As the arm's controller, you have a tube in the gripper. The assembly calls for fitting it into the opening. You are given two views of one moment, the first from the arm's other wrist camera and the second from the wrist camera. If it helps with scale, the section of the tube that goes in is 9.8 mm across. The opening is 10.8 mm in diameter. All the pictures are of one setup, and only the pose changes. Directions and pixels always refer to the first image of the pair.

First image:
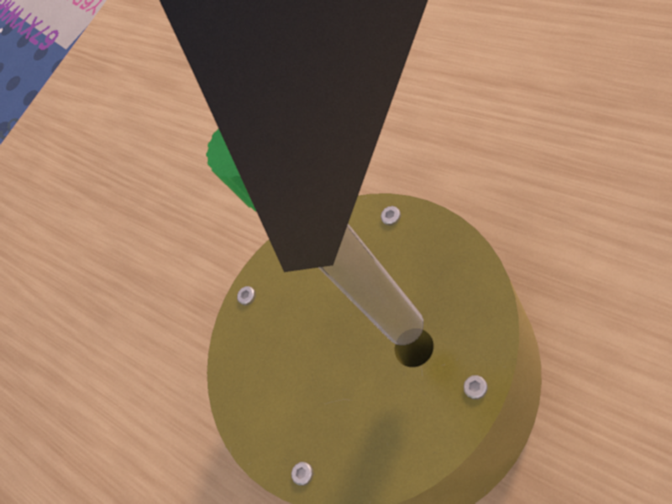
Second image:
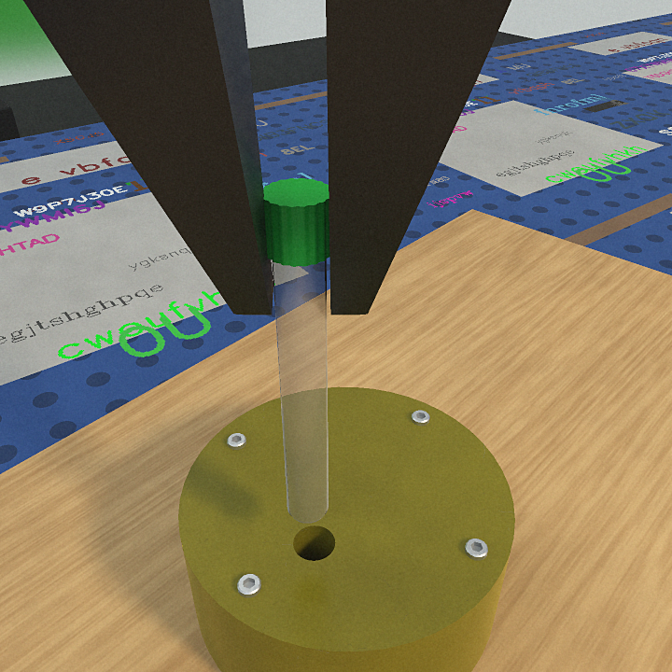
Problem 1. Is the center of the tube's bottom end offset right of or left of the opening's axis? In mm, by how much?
Right, 2.8 mm

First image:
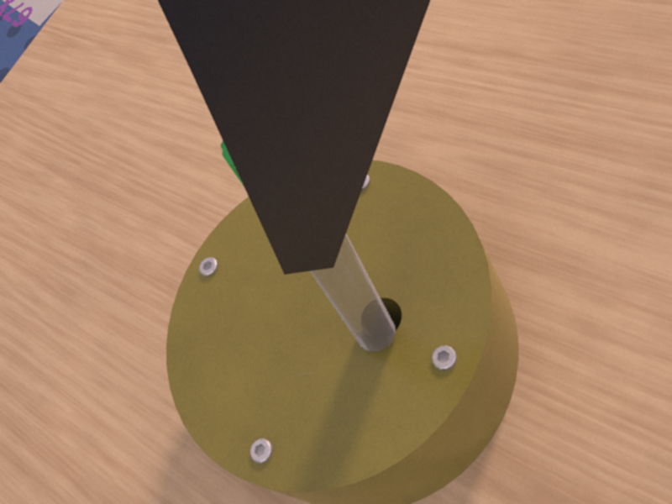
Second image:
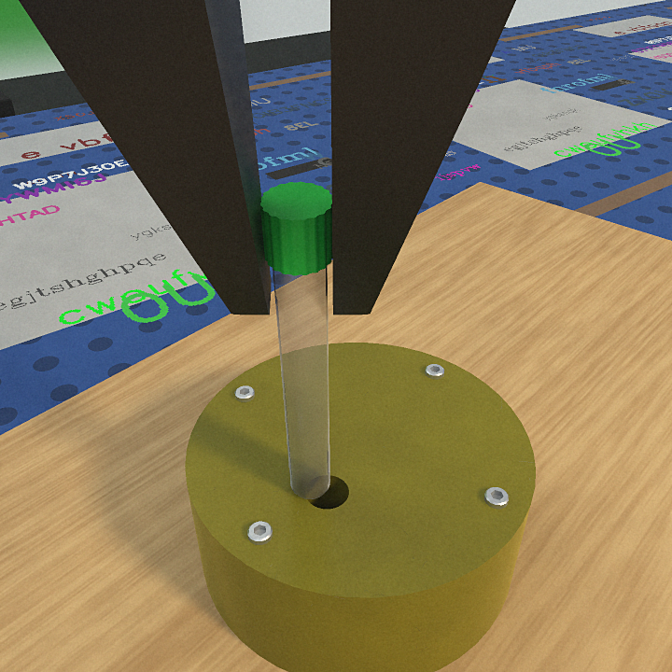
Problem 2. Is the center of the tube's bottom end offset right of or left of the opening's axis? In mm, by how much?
Left, 1.1 mm

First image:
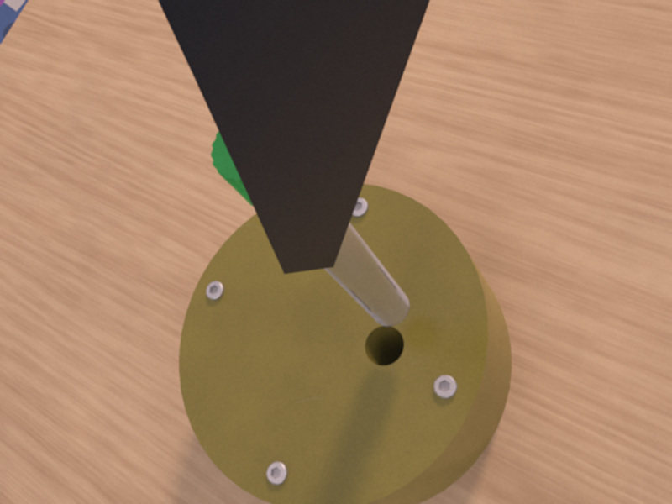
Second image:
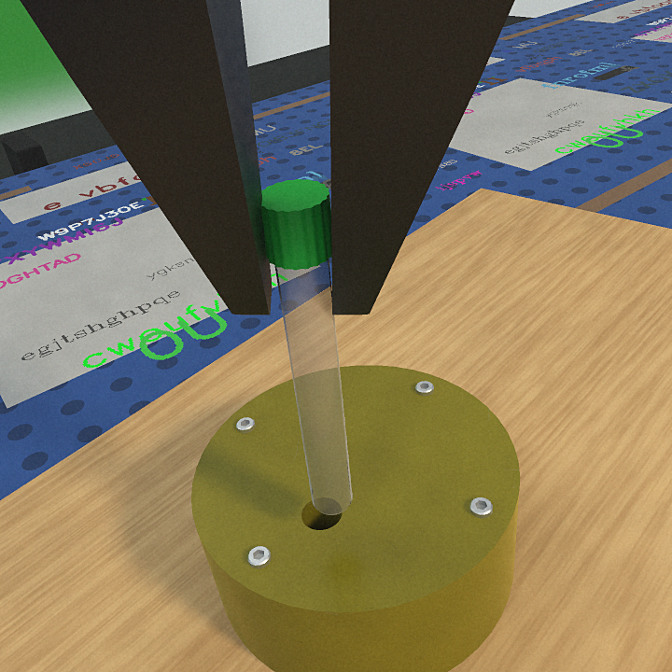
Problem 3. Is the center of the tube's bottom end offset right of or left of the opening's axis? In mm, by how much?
Right, 6.2 mm
